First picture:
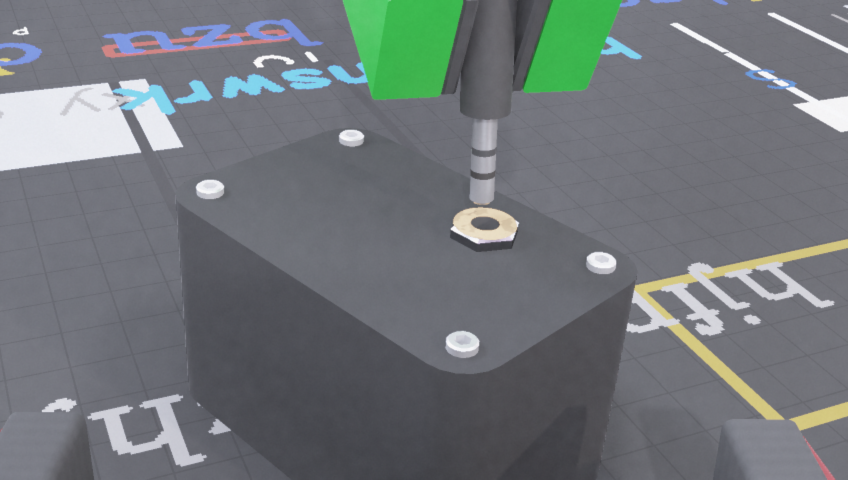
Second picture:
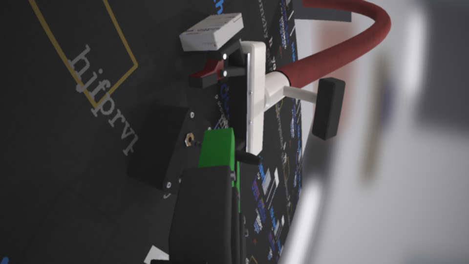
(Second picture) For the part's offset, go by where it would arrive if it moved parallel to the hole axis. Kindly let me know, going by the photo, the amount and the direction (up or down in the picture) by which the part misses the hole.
Down, 1.6 mm
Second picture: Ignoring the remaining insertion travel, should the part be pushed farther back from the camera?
Yes.
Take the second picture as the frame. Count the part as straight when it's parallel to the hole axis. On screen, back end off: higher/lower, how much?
Lower, 4°
